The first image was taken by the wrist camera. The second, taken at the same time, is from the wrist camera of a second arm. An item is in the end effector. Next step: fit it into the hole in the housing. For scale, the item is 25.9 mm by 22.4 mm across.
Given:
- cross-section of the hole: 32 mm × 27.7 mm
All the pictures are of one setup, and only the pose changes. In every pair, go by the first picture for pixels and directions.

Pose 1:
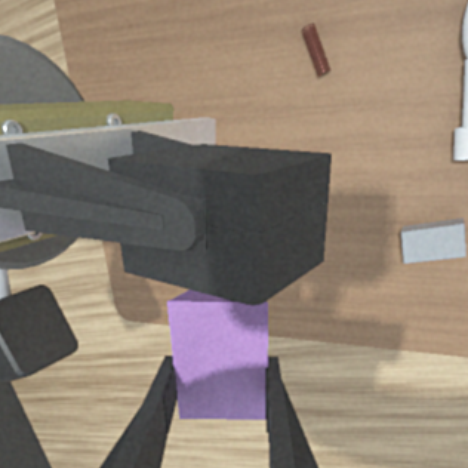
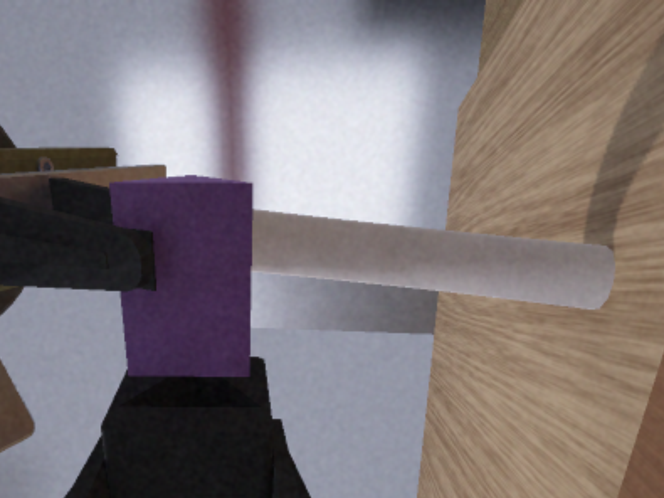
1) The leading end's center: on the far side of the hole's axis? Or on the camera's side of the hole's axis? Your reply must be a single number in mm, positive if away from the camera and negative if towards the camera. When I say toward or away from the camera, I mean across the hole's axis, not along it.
1.6
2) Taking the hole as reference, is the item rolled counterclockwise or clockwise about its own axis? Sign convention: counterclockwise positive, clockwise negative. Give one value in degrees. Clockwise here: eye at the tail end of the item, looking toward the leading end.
-1

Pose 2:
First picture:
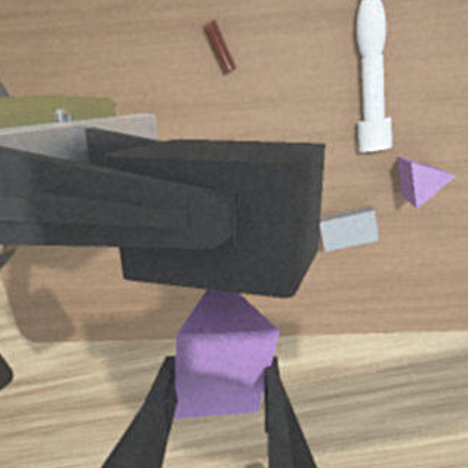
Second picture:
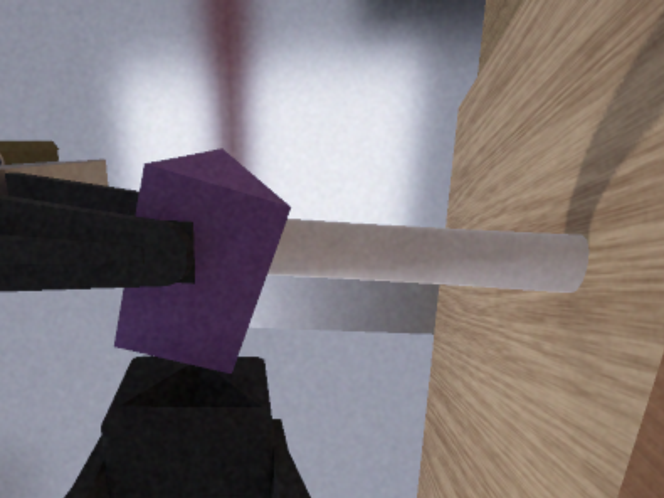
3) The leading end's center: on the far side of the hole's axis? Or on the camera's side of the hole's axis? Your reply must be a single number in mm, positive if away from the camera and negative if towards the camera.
-3.1
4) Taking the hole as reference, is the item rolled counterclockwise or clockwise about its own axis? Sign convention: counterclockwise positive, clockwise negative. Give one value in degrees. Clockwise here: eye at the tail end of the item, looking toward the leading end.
2

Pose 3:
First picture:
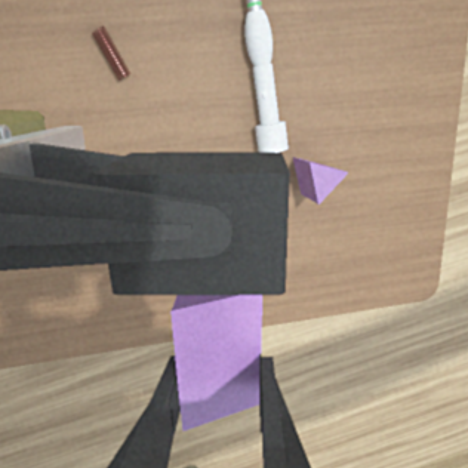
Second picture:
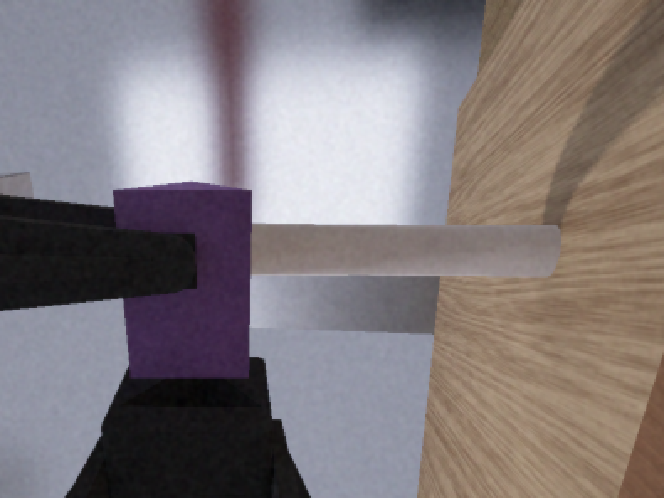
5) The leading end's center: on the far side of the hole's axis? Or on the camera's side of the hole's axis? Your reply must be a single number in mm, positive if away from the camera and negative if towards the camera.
0.0
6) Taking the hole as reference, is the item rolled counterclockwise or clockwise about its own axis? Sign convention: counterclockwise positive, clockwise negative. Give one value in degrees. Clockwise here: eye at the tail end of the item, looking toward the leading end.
0

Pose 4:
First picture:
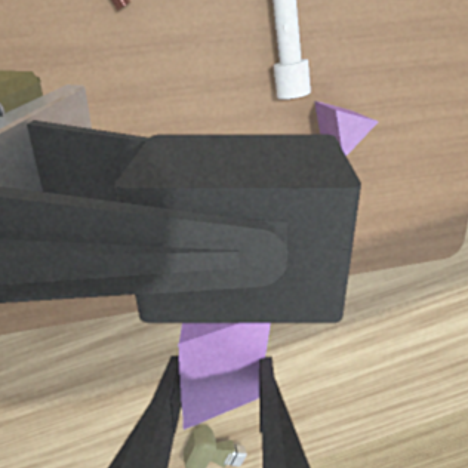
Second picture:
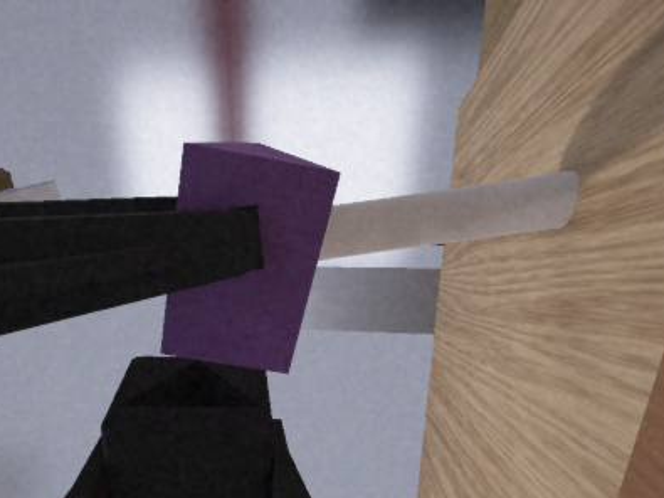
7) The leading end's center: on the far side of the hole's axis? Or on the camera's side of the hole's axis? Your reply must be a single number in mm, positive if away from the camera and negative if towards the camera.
8.5
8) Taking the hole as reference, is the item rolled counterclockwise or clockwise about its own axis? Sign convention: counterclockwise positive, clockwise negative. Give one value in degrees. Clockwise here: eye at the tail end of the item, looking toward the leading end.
0
